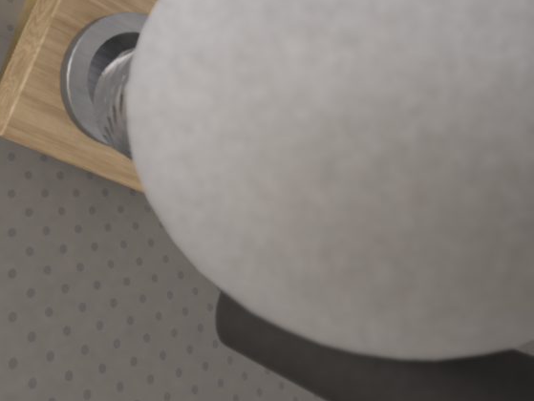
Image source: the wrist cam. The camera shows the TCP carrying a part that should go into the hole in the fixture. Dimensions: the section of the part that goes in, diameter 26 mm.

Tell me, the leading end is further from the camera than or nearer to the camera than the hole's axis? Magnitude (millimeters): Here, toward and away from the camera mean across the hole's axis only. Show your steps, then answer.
Leading end at [145, 104], hole at [132, 80]
Gap along the axis ≈ 23.3 mm
Pushed straight in, it lands at [103, 97]
Its miss has a component of 27.1 px nearer to the camera
Scale that way ≈ 3.28 px/mm
Offset = 27.1 / 3.28 = 8.3 mm
Final answer: 8.3 mm nearer
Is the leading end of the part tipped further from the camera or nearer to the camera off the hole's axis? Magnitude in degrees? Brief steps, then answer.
If it were straight, the part would be seen about 30° from end-on
It's seen about 22° from end-on
Its back end leans 30 - 22 = 8° nearer to the camera, so its leading end points further from the camera
Final answer: 8 deg further
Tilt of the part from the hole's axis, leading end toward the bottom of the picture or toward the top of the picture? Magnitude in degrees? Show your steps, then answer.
Leading end at [145, 104]
50 mm back along its center line: [306, 108]
If it were straight, that would be at [347, 135]
The difference has a component of 22.6 px toward the top of the picture
At about 8.28 px/mm, that's 22.6 / 8.28 = 2.7 mm
Its back end leans asin(2.7 / 50) = 3° that way, so its leading end points toward the bottom of the picture
Final answer: 3 deg down
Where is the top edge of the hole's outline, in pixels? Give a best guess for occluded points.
[137, 32]
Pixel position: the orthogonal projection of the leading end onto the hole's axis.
[179, 83]
